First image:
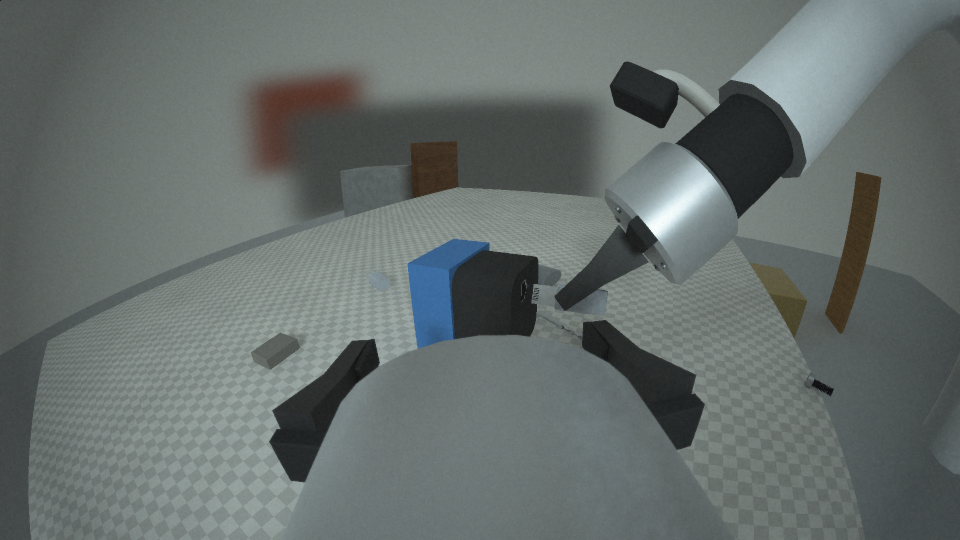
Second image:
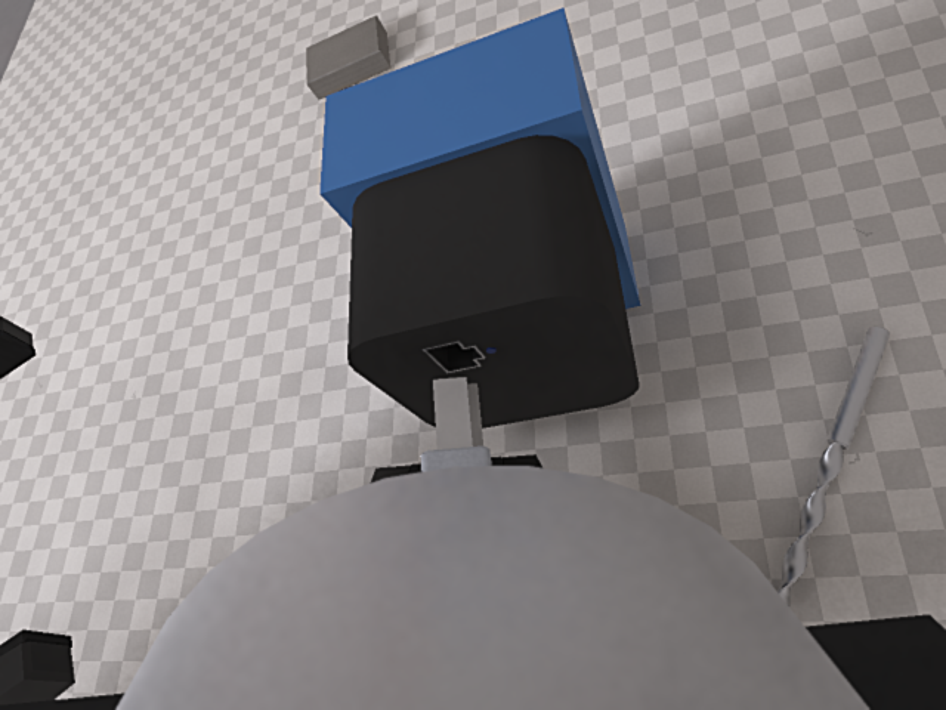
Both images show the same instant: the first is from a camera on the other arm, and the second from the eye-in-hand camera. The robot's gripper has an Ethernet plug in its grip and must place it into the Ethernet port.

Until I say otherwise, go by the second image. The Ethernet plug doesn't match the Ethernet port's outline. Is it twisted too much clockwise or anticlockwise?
clockwise

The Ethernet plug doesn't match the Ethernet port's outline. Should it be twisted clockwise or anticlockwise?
anticlockwise

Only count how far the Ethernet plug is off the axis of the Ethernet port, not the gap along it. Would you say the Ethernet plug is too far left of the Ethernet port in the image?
Yes

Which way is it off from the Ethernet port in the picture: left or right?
Left

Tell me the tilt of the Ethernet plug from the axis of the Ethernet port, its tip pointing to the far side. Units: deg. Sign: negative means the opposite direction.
1

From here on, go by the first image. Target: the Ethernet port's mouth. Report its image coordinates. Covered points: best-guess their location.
[523, 291]

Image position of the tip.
[533, 293]

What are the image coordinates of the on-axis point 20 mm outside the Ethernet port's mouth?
[554, 296]

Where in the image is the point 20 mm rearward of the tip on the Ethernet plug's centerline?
[565, 297]

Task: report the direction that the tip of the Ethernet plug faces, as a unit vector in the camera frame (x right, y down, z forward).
[-0.93, -0.12, 0.35]

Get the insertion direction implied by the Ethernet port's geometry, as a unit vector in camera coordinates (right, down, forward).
[-0.91, -0.14, 0.38]

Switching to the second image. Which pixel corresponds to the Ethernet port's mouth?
[452, 357]

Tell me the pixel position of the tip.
[450, 389]

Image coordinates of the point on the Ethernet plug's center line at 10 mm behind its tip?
[454, 435]

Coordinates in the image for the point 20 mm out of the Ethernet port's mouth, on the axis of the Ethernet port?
[456, 449]

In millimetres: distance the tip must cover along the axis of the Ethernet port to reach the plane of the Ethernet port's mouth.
7.1 mm

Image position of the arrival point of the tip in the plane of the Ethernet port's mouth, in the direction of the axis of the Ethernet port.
[449, 358]

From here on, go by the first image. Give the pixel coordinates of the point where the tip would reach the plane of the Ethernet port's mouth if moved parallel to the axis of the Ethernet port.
[522, 291]
